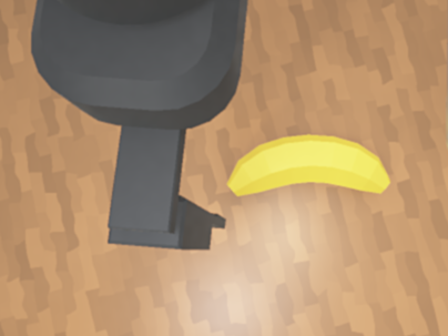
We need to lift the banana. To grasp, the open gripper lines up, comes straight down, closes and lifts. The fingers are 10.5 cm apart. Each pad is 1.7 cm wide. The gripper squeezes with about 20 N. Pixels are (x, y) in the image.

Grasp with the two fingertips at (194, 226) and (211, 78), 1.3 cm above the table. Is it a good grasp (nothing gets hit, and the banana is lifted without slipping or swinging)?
No
